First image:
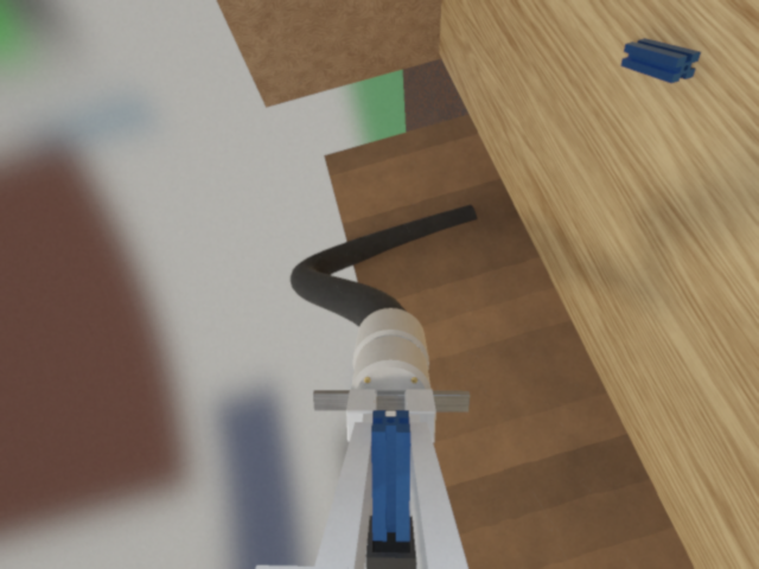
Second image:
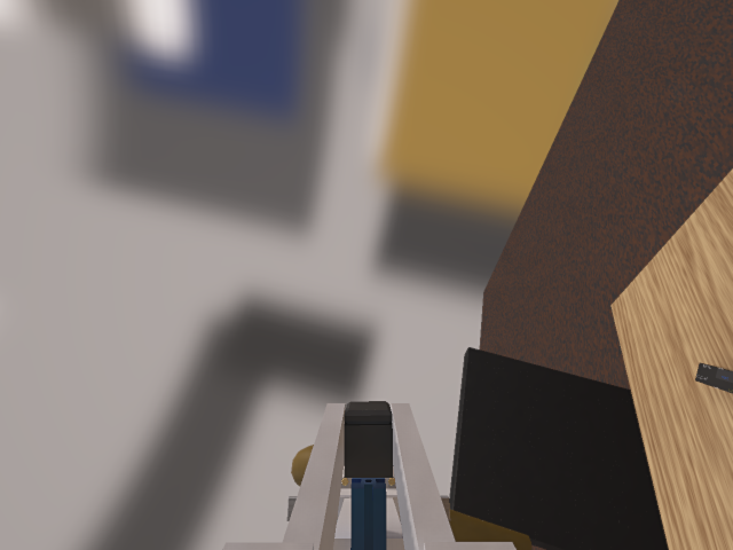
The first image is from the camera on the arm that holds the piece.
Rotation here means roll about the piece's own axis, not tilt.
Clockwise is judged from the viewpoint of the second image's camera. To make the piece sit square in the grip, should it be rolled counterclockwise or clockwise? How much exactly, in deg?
0°
